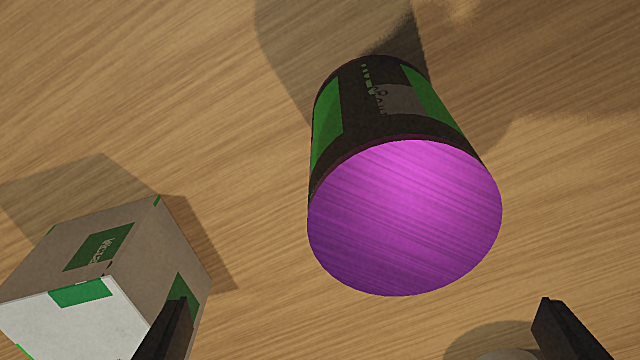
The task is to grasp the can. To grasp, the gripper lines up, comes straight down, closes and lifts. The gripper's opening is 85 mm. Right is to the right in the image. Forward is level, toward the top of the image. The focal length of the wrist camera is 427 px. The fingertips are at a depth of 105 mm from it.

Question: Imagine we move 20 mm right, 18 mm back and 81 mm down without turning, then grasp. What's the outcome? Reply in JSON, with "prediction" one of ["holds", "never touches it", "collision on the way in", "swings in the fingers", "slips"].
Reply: {"prediction": "holds"}

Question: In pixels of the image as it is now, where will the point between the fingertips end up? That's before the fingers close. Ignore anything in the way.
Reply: (390, 194)

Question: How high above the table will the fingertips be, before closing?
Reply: 86 mm

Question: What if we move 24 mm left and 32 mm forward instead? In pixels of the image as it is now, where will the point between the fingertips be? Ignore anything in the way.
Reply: (257, 205)

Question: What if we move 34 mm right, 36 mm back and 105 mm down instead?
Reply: (409, 199)

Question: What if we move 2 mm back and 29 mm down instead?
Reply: (354, 244)

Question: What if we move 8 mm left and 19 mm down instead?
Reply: (327, 260)
